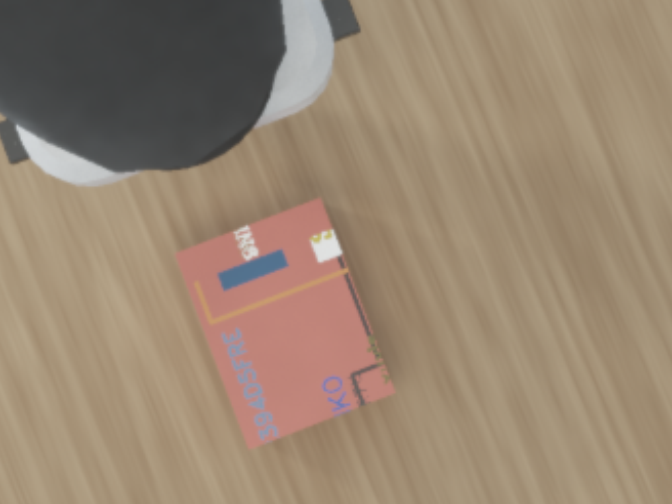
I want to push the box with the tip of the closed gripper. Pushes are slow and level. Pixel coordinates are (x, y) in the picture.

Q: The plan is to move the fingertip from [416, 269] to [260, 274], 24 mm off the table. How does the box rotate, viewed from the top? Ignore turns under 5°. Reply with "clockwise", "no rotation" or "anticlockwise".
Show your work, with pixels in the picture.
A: In the picture, it goes mostly left.
The center of mass is at [286, 321].
The push's line passes above the center of mass.
Pushing left, above the center of mass, turns it counterclockwise.
Answer: anticlockwise
